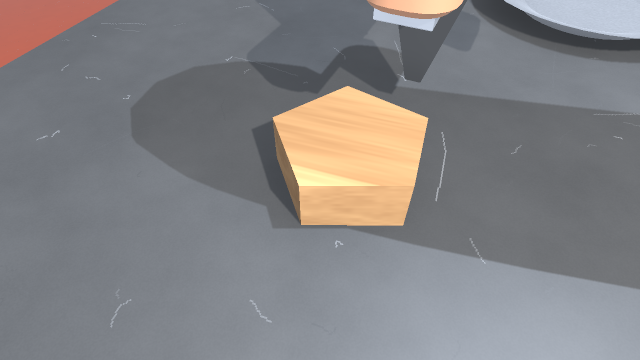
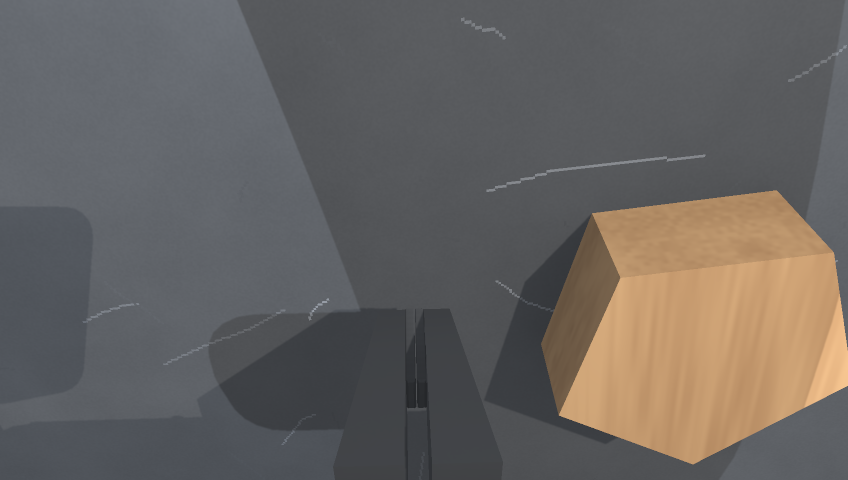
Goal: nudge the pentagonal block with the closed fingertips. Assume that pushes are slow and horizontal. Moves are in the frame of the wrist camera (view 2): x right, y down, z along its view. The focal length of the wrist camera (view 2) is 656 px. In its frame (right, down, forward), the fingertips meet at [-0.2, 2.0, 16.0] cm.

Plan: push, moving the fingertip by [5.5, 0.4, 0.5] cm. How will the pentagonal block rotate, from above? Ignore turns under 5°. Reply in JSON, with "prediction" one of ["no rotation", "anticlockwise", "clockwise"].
{"prediction": "no rotation"}
